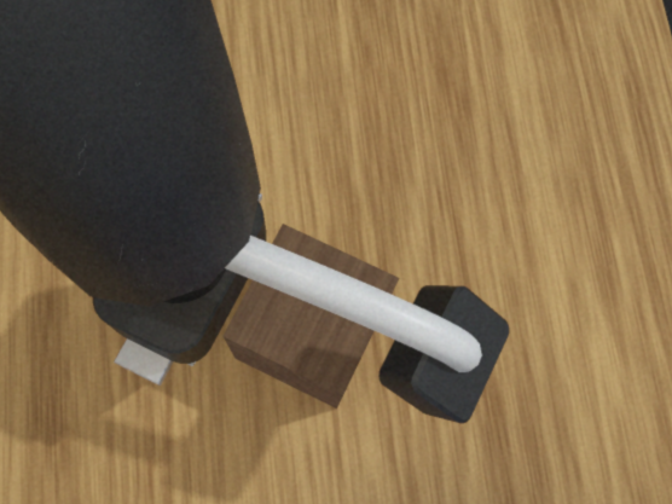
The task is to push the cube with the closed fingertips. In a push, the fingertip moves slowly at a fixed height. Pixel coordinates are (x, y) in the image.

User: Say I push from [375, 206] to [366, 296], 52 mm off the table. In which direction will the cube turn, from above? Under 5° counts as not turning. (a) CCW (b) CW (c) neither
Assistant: b
